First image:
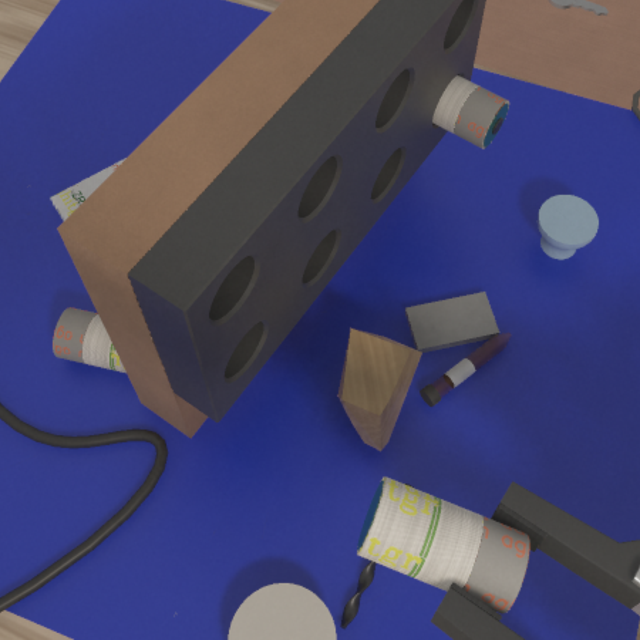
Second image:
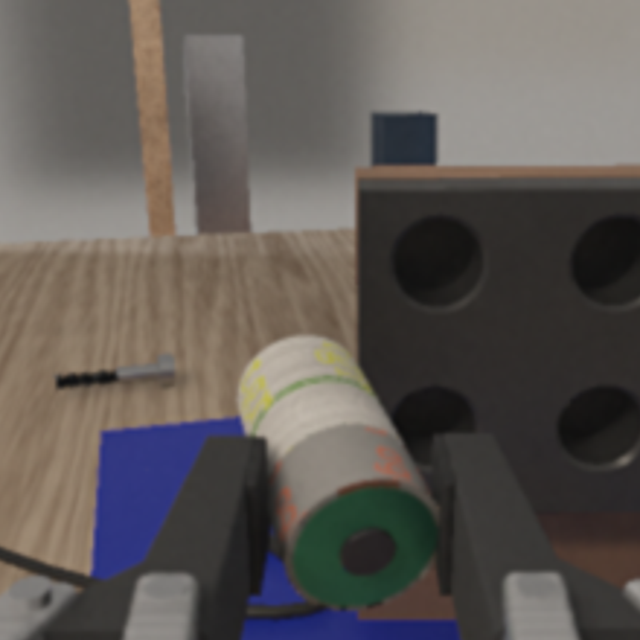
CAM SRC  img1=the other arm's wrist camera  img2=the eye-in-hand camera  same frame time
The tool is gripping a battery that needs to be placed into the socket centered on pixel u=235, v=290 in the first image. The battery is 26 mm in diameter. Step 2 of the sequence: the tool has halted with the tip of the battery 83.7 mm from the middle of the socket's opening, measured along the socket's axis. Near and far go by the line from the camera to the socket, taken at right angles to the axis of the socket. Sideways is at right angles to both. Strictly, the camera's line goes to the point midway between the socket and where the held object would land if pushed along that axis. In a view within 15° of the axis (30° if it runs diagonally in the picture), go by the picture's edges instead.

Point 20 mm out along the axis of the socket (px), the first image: (279, 318)
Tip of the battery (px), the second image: (300, 391)

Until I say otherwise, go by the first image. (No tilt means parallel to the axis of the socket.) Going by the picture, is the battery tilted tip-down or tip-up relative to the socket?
tip-down

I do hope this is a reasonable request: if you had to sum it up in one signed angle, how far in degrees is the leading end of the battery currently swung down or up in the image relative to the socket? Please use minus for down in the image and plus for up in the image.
-12°
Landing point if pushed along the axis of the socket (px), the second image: (315, 290)
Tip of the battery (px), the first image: (370, 514)
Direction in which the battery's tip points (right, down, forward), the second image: [-0.26, -0.45, 0.86]

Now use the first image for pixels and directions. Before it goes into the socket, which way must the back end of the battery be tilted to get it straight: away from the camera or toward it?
The back end must be tilted 13° toward the camera.

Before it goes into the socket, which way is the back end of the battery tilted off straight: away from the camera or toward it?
The back end is tilted 13° away from the camera.
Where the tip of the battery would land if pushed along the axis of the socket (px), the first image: (172, 377)

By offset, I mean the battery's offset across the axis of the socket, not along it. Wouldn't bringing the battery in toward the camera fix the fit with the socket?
No
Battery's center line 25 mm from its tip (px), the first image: (442, 543)
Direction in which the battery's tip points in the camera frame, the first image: [-0.93, -0.36, 0.05]
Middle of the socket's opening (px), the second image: (438, 264)

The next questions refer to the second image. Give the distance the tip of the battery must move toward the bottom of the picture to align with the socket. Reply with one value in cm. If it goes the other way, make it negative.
-0.78

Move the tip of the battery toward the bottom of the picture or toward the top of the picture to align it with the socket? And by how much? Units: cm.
0.78 cm up
